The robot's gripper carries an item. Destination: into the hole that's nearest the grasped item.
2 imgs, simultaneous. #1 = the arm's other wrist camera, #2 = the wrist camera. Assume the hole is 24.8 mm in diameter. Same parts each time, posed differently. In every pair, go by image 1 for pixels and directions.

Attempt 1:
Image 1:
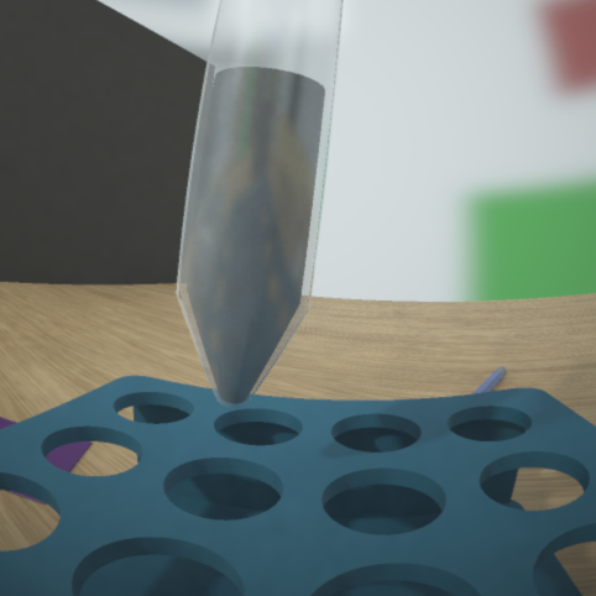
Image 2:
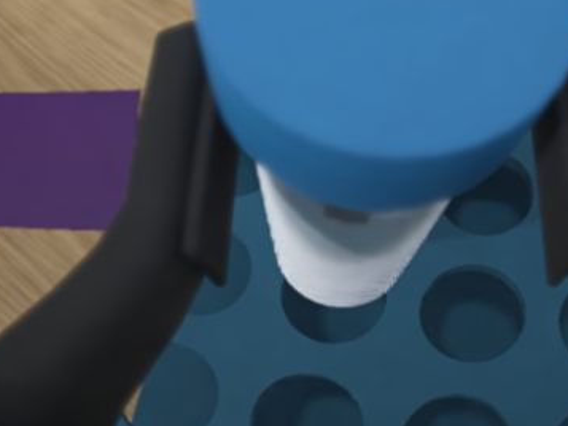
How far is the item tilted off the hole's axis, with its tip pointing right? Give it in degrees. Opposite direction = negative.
-4
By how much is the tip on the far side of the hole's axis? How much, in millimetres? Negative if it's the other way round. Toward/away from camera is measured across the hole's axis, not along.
0.3
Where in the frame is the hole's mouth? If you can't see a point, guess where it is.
[223, 485]
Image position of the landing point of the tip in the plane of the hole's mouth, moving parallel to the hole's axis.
[234, 484]

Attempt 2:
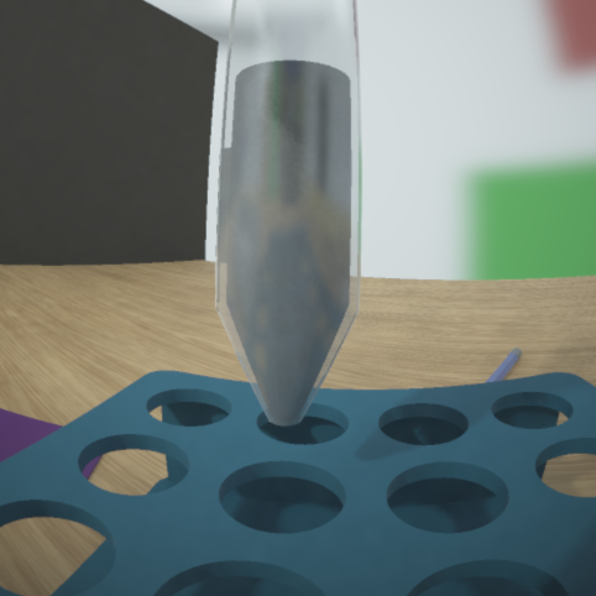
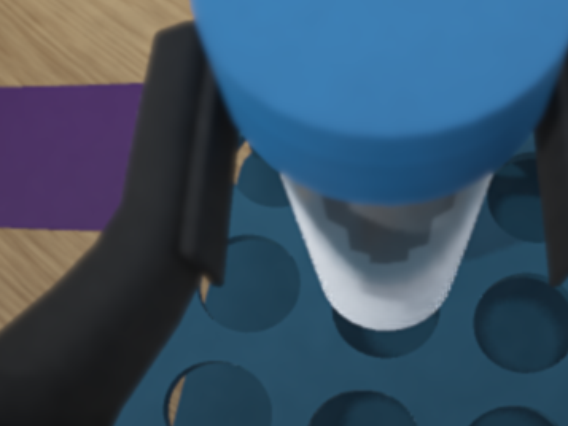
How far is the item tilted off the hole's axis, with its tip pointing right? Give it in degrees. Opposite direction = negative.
0
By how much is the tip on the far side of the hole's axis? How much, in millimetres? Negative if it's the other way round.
-0.2
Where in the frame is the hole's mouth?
[282, 493]
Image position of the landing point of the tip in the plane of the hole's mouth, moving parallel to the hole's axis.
[283, 493]
